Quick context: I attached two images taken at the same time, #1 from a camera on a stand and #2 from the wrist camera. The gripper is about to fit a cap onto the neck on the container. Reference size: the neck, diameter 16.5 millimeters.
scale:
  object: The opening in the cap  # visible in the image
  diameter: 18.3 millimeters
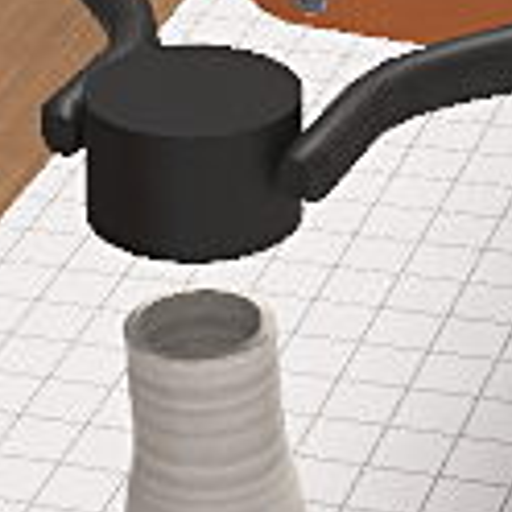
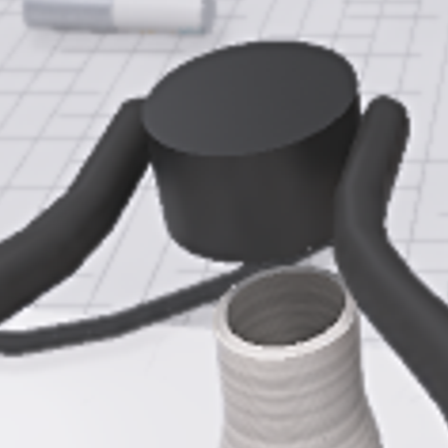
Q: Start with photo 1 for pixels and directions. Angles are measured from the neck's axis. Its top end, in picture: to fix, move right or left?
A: left
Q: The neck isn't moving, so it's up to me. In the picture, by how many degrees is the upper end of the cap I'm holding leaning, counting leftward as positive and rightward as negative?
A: -3°
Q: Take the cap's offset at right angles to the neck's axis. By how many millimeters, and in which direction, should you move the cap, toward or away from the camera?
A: 2 mm away from the camera
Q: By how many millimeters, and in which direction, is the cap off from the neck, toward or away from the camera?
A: 2 mm toward the camera
